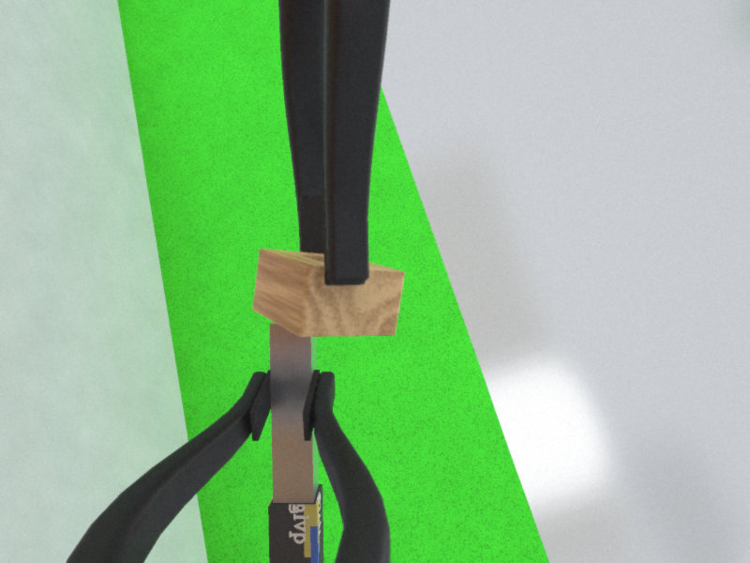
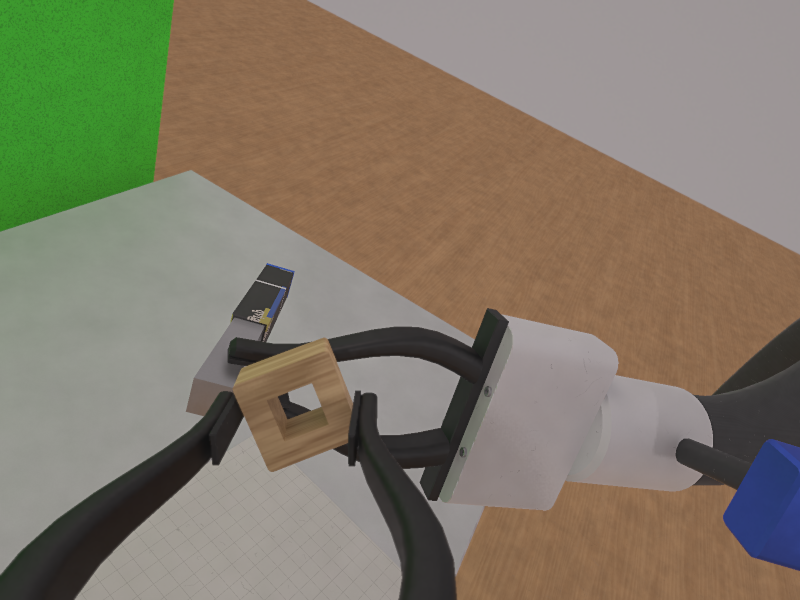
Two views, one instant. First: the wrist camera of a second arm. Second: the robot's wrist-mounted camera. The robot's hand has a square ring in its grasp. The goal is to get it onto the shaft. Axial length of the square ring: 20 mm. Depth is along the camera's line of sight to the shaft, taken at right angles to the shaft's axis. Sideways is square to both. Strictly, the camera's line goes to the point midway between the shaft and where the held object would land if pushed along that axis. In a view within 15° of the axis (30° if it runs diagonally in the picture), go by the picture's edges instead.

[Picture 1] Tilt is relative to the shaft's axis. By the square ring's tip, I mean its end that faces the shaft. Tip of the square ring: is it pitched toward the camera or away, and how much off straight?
Away, 4°
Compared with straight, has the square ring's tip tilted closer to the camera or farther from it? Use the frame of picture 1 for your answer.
Farther from the camera.
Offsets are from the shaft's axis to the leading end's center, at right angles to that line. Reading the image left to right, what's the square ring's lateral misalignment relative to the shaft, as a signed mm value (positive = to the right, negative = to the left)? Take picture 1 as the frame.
+9.8 mm
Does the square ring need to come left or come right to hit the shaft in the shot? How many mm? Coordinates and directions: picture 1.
Left, 9.8 mm
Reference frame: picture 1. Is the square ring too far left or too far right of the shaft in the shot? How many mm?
Right, 9.8 mm
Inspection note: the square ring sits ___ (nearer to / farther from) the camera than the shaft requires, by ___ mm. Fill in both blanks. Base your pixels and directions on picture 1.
Nearer to, 33.7 mm
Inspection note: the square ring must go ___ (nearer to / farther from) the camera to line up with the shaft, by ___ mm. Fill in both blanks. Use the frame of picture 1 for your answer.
Farther from, 33.7 mm
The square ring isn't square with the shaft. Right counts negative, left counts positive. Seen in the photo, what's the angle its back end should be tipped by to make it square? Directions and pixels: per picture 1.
8°
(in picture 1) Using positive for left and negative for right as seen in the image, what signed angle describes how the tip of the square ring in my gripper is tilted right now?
8°
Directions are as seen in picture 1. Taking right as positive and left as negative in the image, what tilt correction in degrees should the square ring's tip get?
8°
